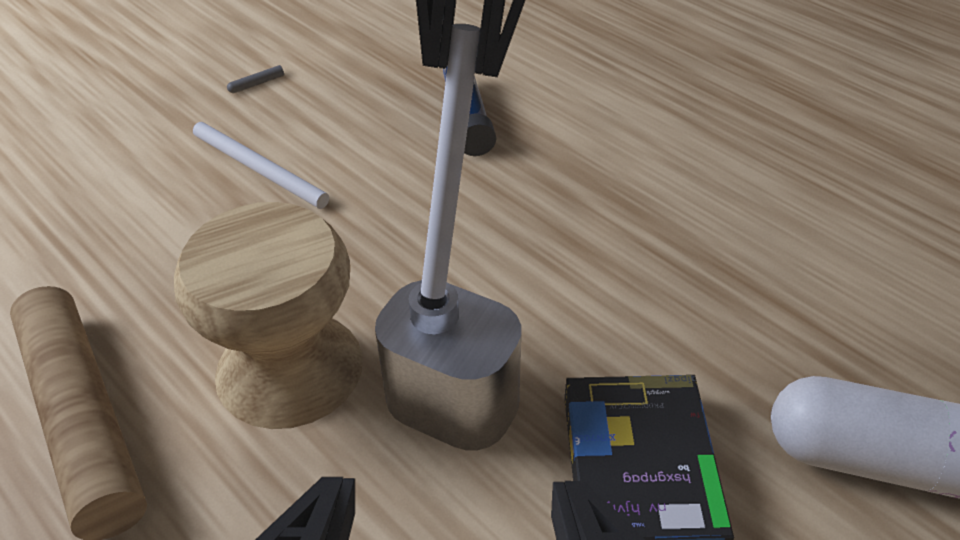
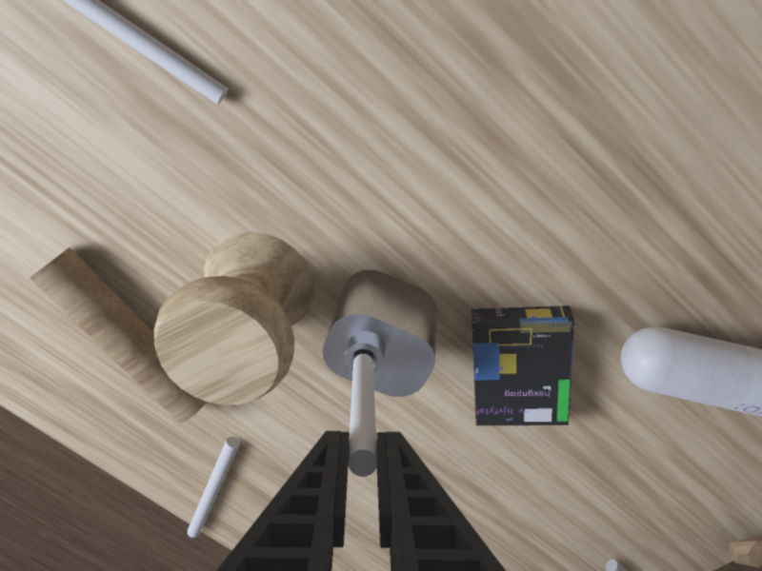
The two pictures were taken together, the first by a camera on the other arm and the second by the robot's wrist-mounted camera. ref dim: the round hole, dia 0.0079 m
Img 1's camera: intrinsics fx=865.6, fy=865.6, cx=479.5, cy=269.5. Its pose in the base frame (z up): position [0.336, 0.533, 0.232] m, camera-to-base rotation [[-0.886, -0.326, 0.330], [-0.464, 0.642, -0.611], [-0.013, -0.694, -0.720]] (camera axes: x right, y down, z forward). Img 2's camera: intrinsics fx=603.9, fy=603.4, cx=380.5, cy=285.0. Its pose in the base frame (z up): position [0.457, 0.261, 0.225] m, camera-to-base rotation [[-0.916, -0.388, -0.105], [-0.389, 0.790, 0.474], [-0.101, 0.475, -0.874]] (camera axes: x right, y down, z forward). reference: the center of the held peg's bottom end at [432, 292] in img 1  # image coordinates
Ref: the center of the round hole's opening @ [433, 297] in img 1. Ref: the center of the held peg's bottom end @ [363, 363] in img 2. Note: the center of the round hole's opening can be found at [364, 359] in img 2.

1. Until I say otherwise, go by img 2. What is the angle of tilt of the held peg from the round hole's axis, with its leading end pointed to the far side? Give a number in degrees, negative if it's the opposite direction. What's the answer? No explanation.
19
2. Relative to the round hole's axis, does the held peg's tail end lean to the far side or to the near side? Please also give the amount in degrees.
19° to the near side
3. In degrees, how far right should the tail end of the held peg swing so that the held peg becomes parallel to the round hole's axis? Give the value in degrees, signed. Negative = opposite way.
-4
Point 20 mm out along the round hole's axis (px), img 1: [429, 249]
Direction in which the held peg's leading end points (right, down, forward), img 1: [-0.13, 0.87, 0.48]
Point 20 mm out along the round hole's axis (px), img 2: [356, 393]
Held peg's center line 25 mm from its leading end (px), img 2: [363, 387]
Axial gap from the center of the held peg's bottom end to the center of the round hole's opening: 2.3 mm
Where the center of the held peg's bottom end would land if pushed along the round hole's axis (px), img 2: [364, 359]
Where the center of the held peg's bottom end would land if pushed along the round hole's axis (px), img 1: [433, 297]
